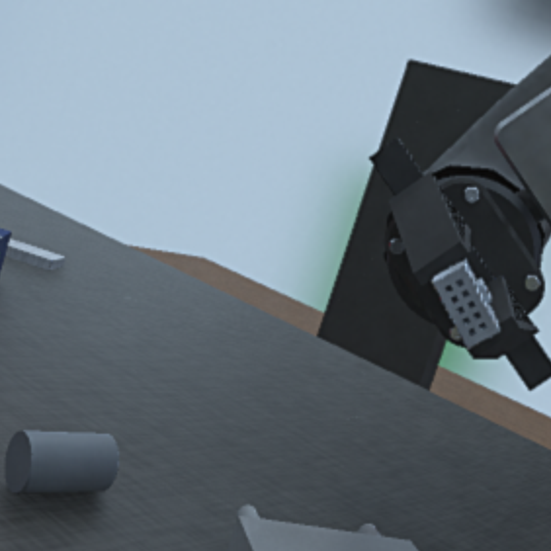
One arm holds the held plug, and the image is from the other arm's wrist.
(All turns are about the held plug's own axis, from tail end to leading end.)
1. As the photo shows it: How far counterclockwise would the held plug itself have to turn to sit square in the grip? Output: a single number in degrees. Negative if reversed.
7
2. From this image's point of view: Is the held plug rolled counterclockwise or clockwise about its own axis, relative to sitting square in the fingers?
clockwise
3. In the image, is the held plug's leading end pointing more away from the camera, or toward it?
toward
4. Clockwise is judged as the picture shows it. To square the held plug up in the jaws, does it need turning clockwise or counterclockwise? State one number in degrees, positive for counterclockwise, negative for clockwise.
7
